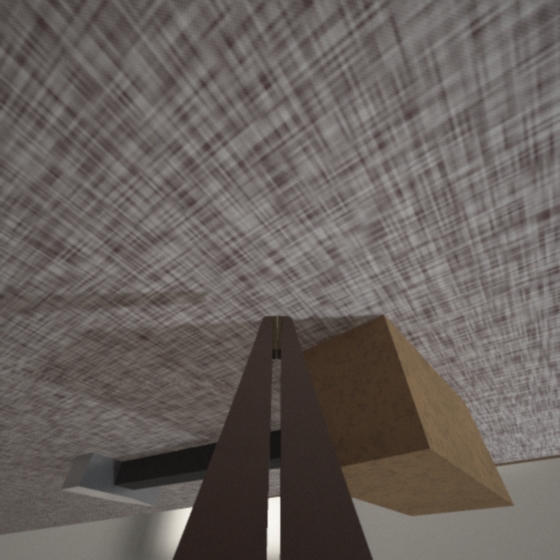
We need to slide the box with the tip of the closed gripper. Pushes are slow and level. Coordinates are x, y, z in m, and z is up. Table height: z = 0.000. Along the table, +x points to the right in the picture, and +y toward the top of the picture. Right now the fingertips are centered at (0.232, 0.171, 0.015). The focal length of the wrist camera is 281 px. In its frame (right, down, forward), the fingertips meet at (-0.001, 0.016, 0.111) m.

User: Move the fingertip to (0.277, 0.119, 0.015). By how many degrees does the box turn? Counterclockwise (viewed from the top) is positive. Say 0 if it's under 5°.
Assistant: 0

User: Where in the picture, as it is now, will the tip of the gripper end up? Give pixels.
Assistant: (363, 384)

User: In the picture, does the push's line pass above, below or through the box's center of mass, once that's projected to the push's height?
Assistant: Through it
